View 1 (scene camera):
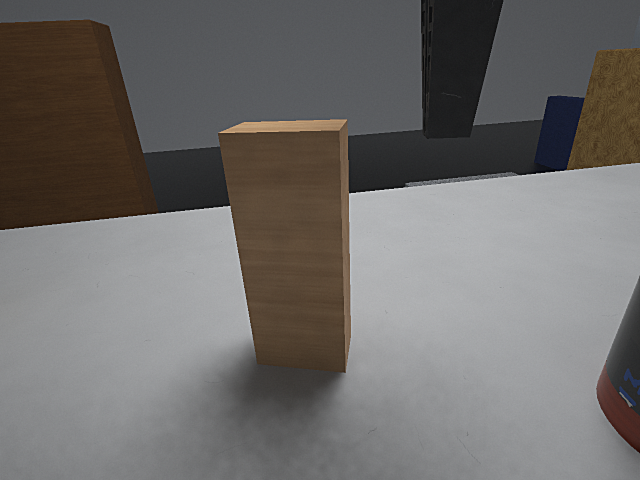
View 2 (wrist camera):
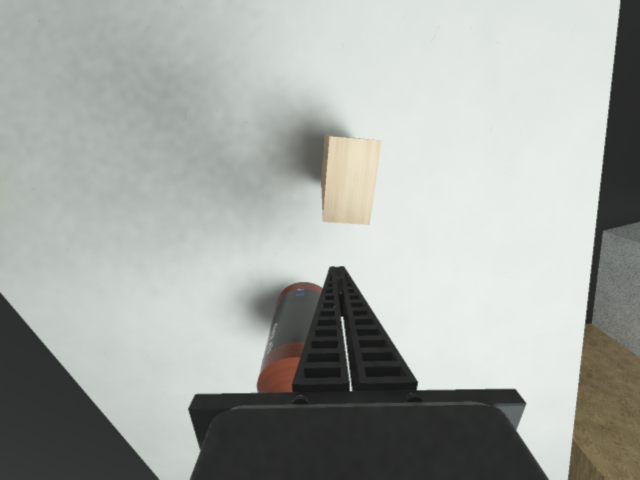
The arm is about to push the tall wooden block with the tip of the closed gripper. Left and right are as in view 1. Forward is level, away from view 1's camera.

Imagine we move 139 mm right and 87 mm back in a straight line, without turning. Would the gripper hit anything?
Yes
